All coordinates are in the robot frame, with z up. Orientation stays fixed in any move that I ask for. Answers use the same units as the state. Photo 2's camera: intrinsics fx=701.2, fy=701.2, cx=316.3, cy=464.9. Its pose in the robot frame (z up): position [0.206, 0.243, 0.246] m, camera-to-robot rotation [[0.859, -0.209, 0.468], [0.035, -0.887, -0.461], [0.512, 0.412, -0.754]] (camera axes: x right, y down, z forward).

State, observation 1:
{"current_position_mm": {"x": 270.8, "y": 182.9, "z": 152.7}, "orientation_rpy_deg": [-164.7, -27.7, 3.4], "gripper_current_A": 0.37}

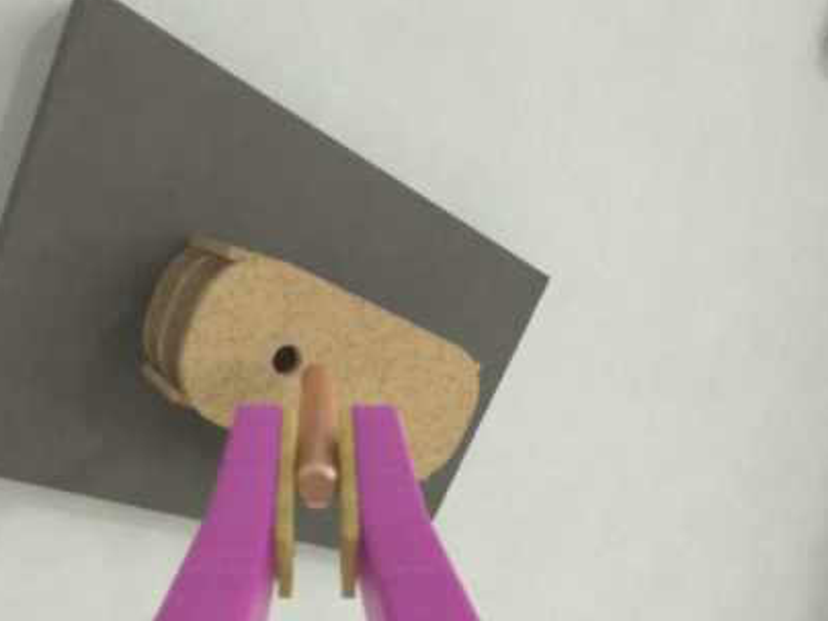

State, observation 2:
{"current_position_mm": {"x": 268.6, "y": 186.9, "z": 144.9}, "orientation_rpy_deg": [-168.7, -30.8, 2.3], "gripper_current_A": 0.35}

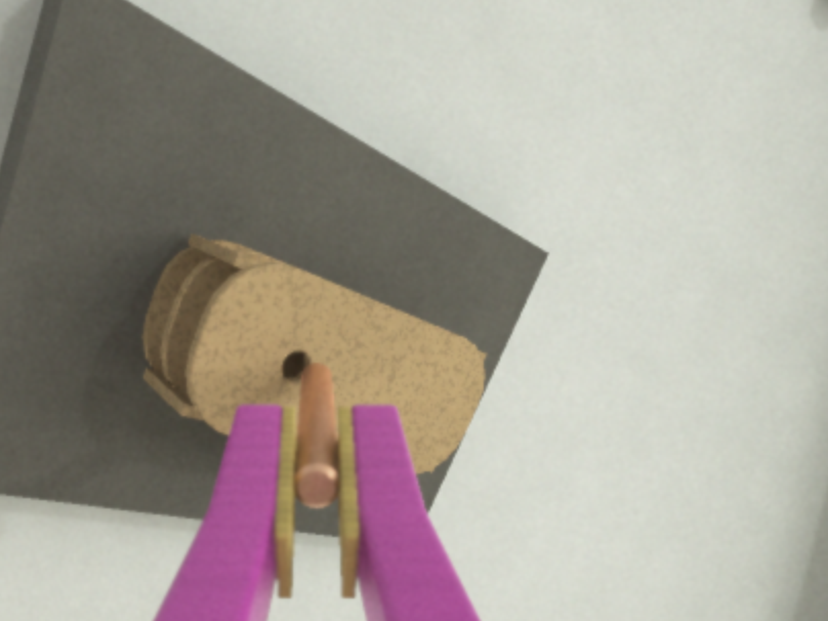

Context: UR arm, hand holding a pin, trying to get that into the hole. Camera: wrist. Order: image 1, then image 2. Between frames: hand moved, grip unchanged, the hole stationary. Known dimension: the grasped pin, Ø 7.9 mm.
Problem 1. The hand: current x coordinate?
268.6
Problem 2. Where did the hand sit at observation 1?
{"x": 270.8, "y": 182.9, "z": 152.7}
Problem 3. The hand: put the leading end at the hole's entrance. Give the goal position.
{"x": 265.1, "y": 188.7, "z": 140.4}
